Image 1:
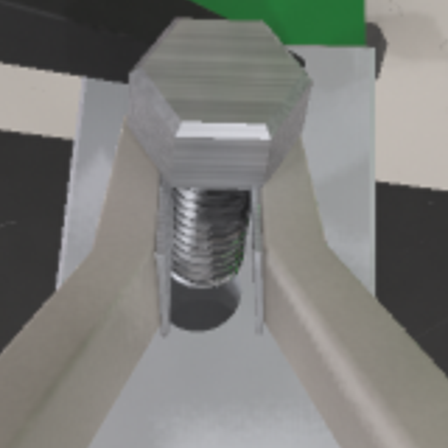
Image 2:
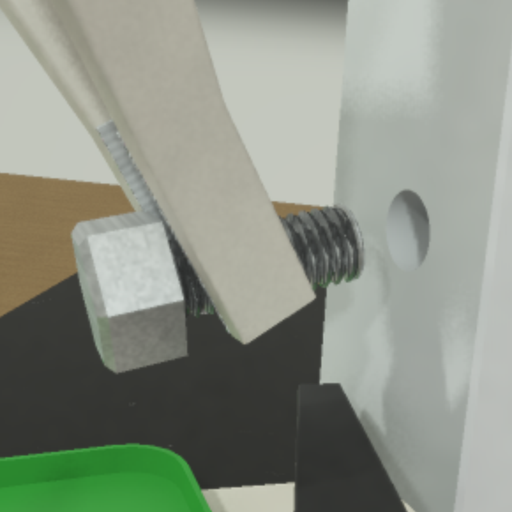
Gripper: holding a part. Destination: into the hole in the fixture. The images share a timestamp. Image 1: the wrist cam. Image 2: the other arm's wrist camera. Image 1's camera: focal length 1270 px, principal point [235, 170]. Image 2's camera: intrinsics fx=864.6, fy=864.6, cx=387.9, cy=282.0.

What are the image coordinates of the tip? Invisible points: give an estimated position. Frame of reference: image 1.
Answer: [201, 255]

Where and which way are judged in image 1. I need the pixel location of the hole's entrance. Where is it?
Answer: [198, 290]

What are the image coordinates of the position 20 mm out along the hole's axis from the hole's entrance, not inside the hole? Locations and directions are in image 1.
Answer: [192, 233]

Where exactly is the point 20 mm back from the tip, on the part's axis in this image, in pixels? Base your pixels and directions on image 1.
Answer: [211, 166]

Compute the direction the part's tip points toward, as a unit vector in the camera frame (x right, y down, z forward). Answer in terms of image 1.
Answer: [-0.08, 0.62, 0.78]

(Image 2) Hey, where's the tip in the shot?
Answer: [349, 241]

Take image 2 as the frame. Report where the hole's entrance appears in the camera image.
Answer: [407, 231]

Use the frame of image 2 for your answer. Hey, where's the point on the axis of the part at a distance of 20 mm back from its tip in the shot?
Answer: [220, 269]

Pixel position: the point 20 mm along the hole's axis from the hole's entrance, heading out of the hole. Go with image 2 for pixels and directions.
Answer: [288, 235]

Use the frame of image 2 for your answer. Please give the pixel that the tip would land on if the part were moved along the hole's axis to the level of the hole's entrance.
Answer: [403, 239]

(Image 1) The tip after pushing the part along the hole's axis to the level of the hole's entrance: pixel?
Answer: [204, 281]

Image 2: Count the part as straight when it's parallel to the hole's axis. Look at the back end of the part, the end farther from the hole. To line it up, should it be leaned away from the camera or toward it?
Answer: Toward it

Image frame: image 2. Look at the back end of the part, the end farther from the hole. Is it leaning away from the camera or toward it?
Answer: Away

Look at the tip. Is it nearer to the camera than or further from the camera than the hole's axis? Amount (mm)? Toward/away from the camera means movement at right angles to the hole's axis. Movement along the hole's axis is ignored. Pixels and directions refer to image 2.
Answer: Further, 1.2 mm

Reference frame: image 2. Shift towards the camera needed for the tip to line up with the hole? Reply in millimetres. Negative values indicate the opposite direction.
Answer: +1.2

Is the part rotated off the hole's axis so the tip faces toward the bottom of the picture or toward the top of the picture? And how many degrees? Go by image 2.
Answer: Up, 9°

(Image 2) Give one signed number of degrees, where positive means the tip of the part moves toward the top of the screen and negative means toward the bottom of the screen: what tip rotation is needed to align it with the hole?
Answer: -9

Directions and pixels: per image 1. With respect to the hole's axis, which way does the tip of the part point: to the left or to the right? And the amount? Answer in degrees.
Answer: Left, 7°

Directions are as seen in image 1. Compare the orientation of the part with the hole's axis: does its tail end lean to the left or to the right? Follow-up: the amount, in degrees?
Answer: Right, 7°
